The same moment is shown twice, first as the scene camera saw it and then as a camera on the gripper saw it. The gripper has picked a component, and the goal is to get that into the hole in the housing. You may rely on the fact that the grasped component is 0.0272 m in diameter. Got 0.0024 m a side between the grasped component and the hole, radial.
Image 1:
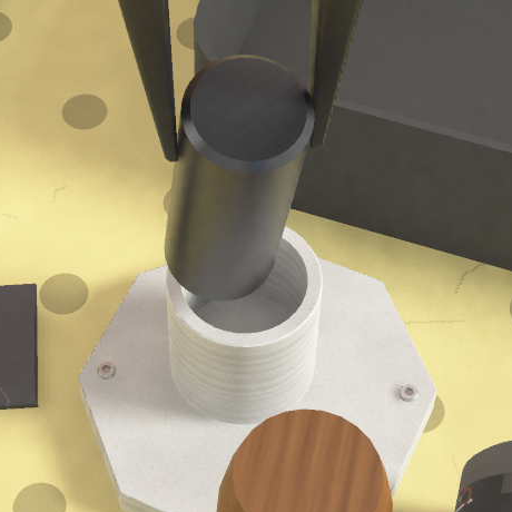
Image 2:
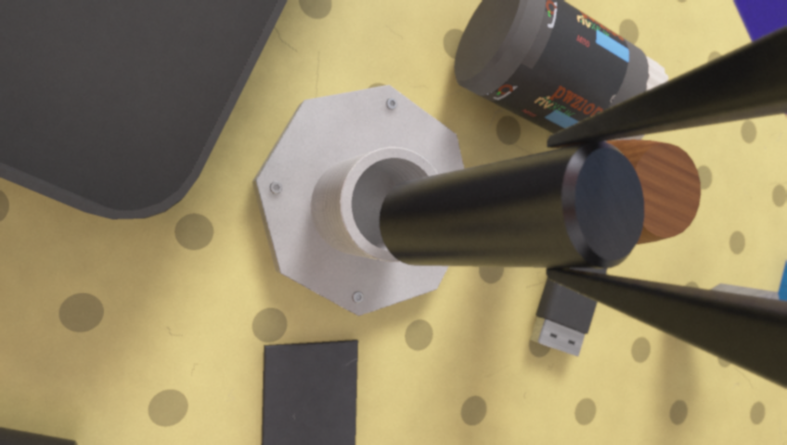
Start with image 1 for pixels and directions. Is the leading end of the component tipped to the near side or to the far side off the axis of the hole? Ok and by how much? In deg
far side, 11°
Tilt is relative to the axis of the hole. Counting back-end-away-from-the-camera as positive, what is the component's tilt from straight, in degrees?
-11 degrees
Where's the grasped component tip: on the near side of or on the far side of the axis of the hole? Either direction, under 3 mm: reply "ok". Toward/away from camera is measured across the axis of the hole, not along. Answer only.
ok
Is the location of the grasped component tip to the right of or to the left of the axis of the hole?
left
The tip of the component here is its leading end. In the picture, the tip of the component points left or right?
left
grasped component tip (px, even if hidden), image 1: (219, 252)
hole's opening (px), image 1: (244, 279)
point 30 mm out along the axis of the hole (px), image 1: (245, 208)
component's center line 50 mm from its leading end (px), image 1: (238, 158)
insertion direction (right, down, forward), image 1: [0.02, 0.54, 0.84]
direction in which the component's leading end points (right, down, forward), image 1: [-0.06, 0.37, 0.93]
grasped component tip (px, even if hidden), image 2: (412, 223)
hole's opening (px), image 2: (396, 204)
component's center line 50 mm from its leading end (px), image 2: (531, 211)
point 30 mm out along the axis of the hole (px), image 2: (435, 202)
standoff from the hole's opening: 13 mm
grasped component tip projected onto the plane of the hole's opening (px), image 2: (396, 222)
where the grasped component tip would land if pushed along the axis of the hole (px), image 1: (219, 281)
